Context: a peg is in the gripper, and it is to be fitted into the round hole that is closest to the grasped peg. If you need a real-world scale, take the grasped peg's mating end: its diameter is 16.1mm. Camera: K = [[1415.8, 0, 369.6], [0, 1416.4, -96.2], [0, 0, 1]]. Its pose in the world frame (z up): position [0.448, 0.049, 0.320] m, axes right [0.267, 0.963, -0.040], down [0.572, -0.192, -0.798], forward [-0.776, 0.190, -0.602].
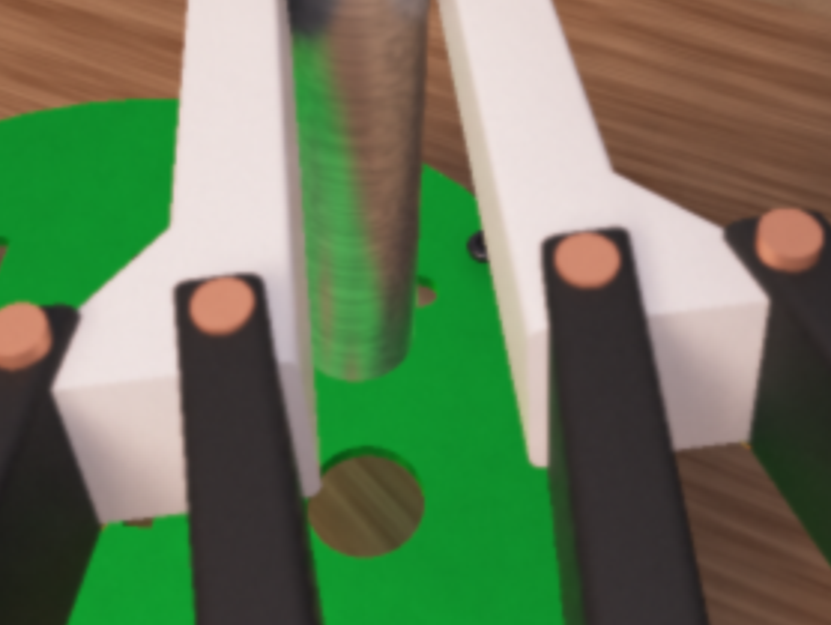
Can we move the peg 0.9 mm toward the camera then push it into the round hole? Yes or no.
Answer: No. That move goes the wrong way. Tilt the peg's top 3 degrees left, pivoting on its lower end. Shift the peg 0.9 mm away from the camera. Then slide it straight in.
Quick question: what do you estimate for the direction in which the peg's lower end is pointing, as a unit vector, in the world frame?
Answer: [-0.01, -0.05, -1.00]
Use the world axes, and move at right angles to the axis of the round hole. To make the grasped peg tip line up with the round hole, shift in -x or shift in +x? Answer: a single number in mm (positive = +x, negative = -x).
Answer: -1.0
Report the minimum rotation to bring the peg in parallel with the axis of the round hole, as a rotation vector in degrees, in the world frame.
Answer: [3, -1, 0]
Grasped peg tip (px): [355, 329]
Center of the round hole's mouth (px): [365, 500]
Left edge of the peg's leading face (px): [296, 332]
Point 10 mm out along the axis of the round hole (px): [362, 464]
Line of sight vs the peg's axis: 36 degrees
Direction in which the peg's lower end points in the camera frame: [-0.01, 0.80, 0.60]
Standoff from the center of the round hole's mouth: 44.1 mm
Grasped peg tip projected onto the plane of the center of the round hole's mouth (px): [368, 505]
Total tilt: 3 degrees
